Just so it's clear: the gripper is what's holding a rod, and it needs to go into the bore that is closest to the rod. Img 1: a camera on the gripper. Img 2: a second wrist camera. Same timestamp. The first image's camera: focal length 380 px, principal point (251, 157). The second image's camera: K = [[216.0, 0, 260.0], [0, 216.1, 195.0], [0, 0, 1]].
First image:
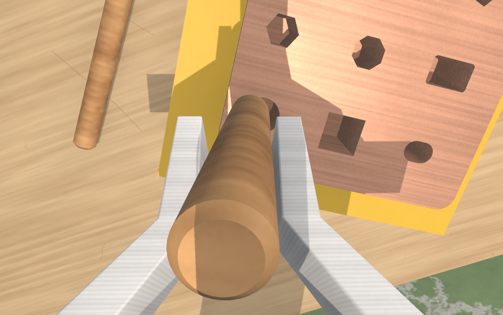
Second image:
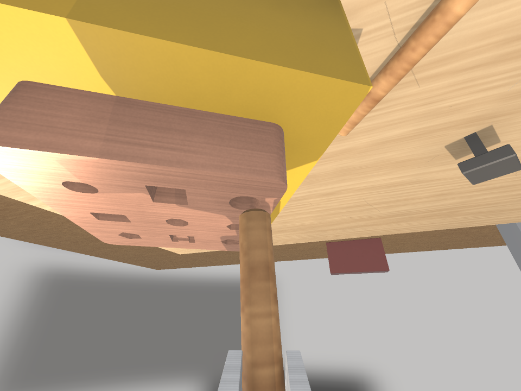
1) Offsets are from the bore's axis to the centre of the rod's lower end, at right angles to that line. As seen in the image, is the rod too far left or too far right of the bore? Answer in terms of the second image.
Too far right
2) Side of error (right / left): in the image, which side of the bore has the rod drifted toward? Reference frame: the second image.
Right
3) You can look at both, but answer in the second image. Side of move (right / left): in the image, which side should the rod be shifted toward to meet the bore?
Left
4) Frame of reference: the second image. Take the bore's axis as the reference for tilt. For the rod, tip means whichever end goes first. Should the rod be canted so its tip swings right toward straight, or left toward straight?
Right
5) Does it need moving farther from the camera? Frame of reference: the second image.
No.
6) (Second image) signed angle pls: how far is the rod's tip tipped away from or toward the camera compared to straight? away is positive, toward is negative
-2.6°
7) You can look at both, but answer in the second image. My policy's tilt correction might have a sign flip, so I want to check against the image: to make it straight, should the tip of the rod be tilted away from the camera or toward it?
The tip should be tilted away from the camera.
